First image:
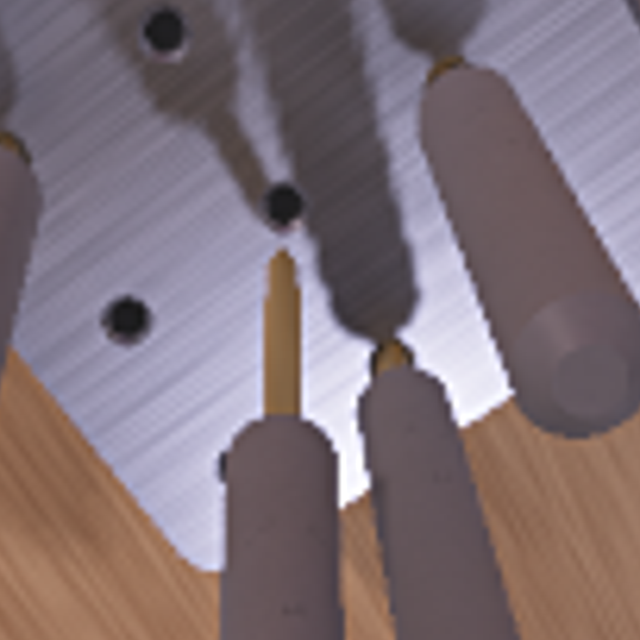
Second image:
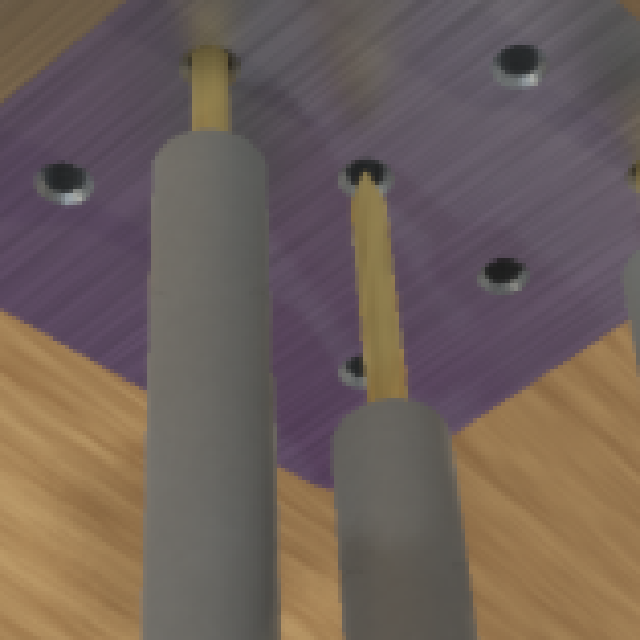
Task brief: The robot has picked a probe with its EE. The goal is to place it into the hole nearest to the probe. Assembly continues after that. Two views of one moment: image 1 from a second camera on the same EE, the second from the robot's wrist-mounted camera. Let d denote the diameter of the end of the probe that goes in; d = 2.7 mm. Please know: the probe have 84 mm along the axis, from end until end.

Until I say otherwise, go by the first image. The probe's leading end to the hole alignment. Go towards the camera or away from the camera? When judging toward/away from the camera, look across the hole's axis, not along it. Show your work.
The first image: tip at [282, 247], hole at [284, 207]
The second image: tip at [365, 174], hole at [366, 179]
Let g be the gap along the axis, d the offset away from the first image's camera, and s the offset to the right in the first image
s ≈ -0.5 mm
In the first image it looks 3.0 mm out along the axis: 0.27 g + 0.96 d + 0.01 s = 3.0
In the second image it looks -0.4 mm out along the axis: 0.69 g - 0.7 d + 0.17 s = -0.4
Solving: g = 2.1 mm, d = 2.5 mm
So: towards

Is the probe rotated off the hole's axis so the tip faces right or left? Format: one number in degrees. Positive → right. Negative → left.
3

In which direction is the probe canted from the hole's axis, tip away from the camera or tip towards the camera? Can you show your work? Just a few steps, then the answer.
If it were straight, the probe would be seen about 17° from end-on
It's seen about 27° from end-on
Its back end leans 27 - 17 = 10° away from the camera, so its tip points towards the camera
So: towards

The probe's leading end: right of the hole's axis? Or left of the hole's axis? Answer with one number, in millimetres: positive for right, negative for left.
-0.5
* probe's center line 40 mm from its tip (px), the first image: [281, 537]
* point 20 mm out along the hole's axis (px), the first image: [294, 288]
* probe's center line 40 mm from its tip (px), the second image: [401, 539]
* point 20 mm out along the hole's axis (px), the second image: [379, 374]
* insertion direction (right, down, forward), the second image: [-0.15, -0.74, 0.65]
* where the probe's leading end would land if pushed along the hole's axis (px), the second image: [363, 155]
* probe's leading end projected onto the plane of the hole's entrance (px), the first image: [281, 239]

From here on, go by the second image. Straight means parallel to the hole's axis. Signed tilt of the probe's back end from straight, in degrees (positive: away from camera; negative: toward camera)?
-10°
